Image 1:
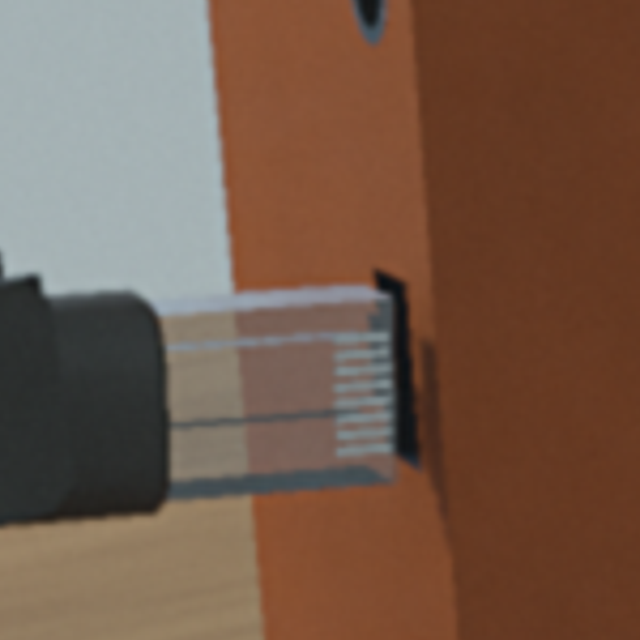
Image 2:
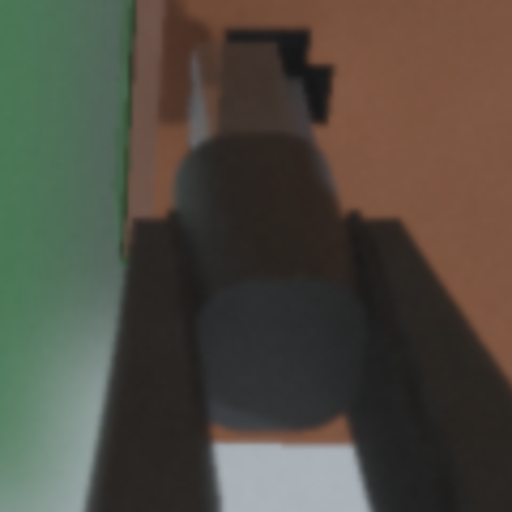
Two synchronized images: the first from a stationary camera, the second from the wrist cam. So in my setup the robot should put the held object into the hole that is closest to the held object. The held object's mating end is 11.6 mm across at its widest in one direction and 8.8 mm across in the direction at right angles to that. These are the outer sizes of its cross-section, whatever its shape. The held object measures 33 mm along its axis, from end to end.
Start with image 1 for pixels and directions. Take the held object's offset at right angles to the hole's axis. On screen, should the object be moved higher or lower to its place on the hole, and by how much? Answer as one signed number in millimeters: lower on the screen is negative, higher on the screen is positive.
+1 mm
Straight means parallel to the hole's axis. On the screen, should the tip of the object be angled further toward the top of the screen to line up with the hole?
Yes
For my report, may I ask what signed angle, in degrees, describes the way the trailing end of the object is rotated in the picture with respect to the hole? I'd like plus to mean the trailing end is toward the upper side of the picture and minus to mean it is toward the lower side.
+4°
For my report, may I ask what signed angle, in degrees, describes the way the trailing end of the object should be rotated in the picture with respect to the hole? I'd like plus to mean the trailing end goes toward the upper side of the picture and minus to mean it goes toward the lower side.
-4°
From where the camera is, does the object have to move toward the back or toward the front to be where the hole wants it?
back
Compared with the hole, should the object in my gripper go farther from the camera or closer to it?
It should go farther from the camera.
